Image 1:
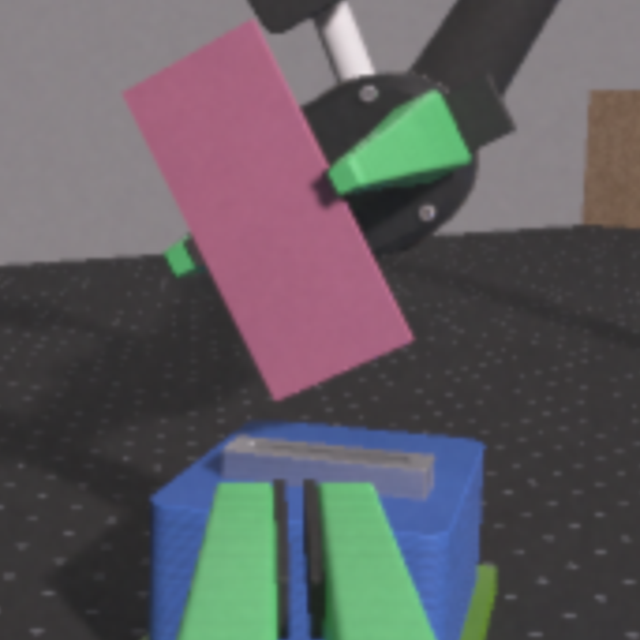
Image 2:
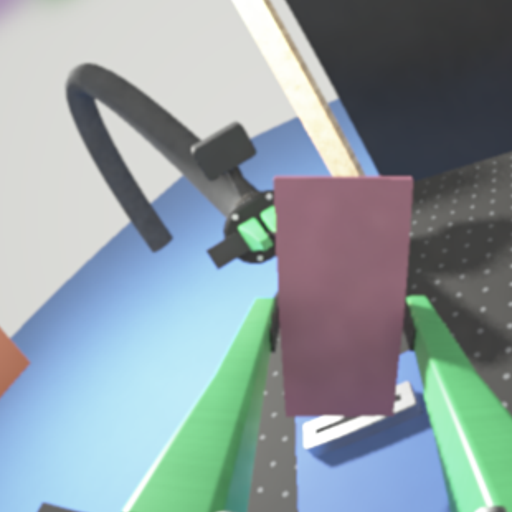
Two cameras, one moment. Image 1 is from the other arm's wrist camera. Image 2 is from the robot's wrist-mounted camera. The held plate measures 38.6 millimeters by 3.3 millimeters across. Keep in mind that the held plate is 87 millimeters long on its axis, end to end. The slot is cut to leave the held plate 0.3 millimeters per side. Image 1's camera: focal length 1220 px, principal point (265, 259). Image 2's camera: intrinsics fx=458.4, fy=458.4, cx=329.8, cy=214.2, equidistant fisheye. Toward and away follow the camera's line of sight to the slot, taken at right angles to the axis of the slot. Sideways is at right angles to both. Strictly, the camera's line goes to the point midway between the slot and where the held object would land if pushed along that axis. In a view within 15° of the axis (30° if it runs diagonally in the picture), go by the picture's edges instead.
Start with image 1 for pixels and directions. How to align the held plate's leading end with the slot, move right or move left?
Left

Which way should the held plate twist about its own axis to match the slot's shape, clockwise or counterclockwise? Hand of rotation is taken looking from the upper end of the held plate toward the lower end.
Counterclockwise

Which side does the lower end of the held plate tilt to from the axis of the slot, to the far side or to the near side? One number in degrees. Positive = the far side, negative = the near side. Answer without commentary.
-2

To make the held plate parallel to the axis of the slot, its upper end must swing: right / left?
Right

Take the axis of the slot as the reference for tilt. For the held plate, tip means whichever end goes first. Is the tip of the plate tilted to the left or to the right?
The tip is tilted to the right.

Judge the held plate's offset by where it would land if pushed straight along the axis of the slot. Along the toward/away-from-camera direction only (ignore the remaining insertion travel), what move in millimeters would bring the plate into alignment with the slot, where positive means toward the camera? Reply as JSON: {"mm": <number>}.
{"mm": 12.8}

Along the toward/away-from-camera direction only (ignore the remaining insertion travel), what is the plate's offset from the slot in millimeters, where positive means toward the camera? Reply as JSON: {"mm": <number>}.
{"mm": -12.8}
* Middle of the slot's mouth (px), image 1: (328, 451)
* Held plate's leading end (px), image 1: (343, 370)
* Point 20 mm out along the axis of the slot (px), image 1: (331, 369)
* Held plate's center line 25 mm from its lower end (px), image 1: (298, 280)
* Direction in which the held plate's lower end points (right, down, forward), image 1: [0.45, 0.89, 0.02]
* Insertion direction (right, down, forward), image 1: [-0.03, 0.99, 0.10]
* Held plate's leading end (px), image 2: (339, 414)
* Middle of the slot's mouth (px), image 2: (356, 415)
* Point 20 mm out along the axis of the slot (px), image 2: (333, 385)
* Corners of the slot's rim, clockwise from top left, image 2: (314, 429), (400, 393), (401, 399), (314, 435)
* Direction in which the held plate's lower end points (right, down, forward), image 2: [0.00, 0.95, 0.31]
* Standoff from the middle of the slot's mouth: 17.3 mm
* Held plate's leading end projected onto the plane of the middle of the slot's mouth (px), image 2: (360, 439)
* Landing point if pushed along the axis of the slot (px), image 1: (340, 439)
